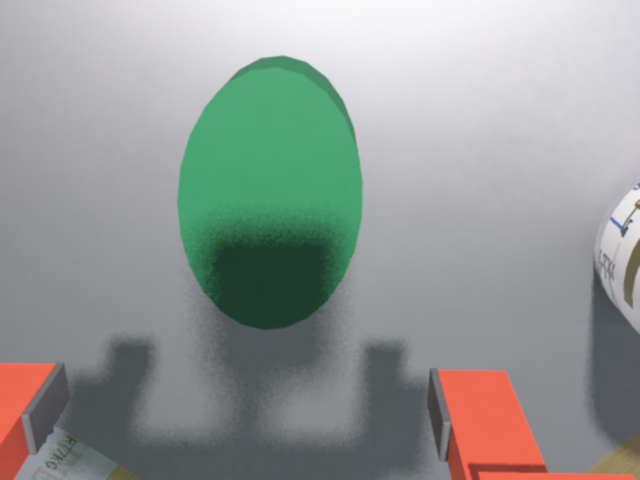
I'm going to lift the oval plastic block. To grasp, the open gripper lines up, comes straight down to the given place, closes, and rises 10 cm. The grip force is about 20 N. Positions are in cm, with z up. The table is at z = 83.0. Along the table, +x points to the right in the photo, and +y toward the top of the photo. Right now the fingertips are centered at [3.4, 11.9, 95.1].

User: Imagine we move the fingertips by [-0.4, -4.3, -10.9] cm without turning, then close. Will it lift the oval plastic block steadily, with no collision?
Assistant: No
